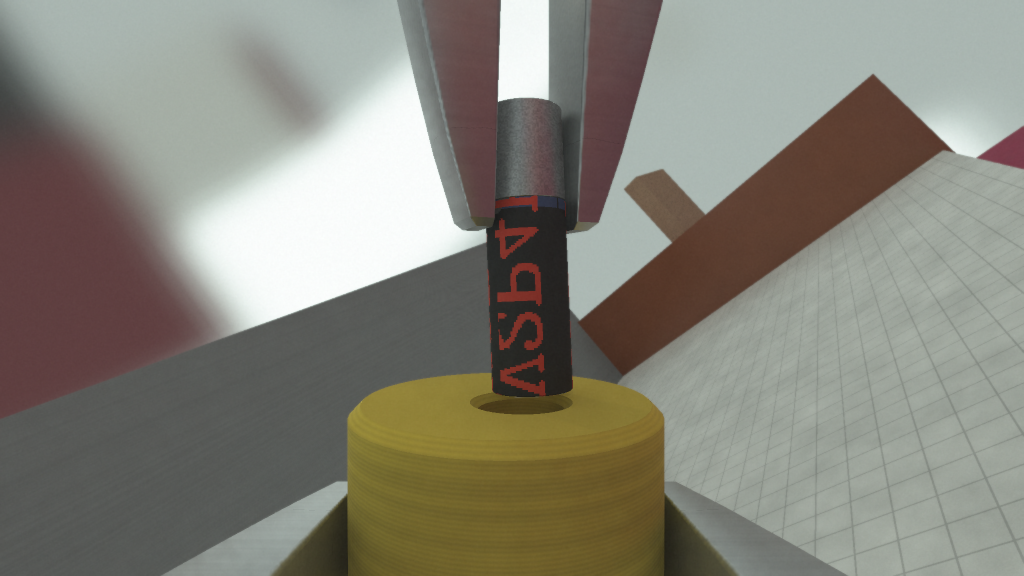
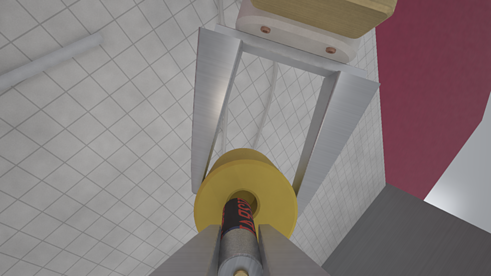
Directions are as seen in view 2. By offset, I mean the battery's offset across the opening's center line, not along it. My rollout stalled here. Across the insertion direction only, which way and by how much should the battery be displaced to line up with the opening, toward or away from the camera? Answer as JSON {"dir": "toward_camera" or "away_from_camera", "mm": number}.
{"dir": "toward_camera", "mm": 2.6}
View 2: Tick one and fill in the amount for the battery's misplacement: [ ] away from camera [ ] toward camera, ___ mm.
Away from camera, 2.6 mm
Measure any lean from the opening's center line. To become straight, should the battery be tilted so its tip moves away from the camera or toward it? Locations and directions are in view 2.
It should be tilted so its tip moves away from the camera.
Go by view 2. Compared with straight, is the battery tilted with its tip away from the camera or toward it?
It's tilted with its tip toward the camera.
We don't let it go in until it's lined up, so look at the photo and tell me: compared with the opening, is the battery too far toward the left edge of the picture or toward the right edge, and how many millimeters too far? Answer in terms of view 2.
Toward the left edge, 3.1 mm
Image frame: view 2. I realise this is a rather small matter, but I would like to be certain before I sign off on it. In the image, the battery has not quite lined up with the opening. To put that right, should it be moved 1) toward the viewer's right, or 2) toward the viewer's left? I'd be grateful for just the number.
1
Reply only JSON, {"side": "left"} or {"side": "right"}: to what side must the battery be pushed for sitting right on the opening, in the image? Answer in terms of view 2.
{"side": "right"}
